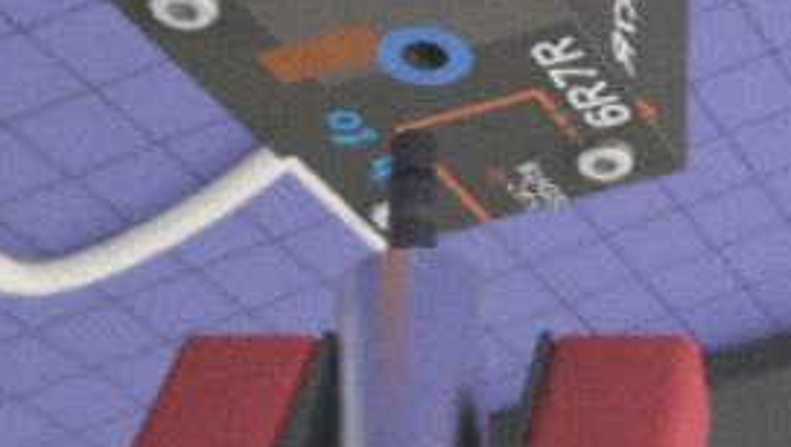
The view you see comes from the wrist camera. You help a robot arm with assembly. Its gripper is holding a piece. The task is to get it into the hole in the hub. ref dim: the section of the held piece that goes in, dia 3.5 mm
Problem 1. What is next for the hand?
Tilt the piece's tail end 5 deg to the left, pivoting on its tip. Then guide it straight in.
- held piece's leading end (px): (413,137)
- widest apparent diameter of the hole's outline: 50 px
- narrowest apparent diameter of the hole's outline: 29 px
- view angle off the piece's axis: 52 deg
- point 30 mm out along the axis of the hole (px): (379,384)
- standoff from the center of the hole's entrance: 8 mm
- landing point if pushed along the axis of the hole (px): (424,56)
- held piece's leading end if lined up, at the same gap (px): (413,137)
